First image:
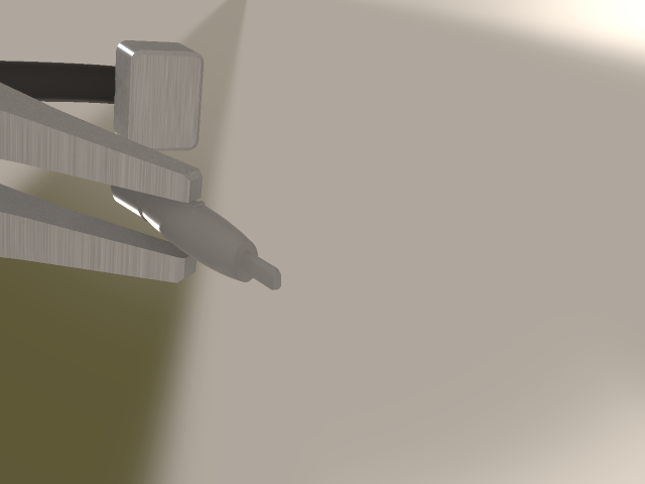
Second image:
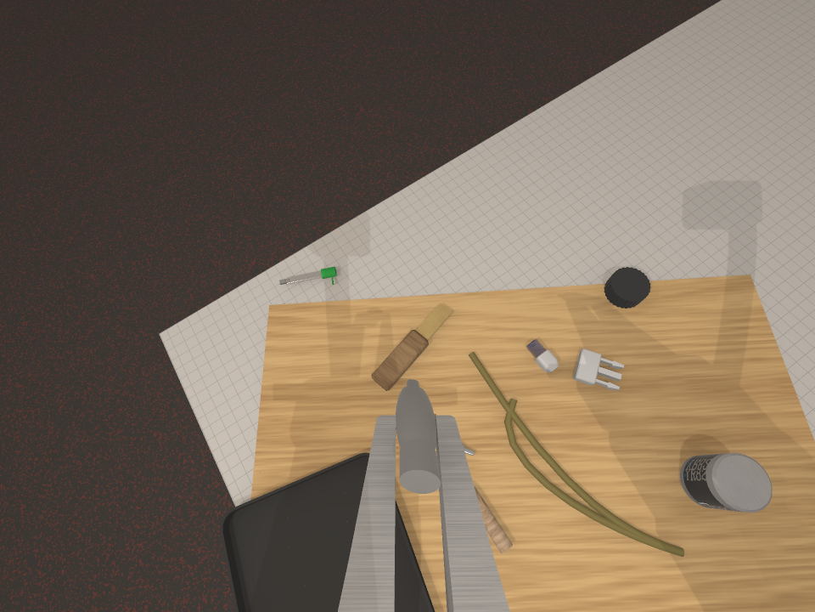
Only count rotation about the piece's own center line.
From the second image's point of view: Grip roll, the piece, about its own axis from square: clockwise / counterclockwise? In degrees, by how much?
clockwise, 10°
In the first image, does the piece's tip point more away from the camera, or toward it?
toward
